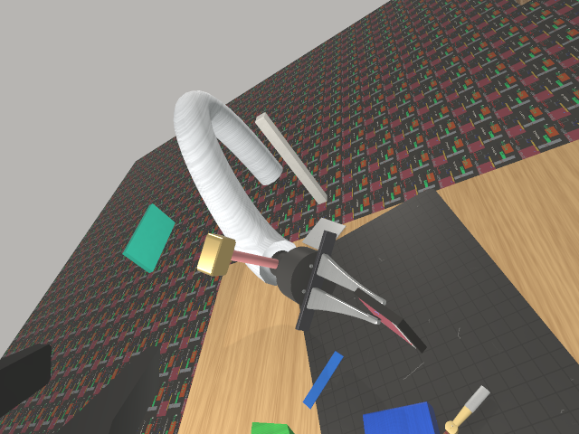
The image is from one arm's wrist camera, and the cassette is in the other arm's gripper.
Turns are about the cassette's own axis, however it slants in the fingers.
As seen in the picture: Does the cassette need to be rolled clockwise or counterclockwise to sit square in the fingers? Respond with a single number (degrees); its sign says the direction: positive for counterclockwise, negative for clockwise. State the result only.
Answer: +27
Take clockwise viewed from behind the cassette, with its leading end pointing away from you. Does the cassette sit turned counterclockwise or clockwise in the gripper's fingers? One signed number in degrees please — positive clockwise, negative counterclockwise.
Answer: -27
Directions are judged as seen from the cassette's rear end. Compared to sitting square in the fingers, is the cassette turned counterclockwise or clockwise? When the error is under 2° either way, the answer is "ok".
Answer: counterclockwise
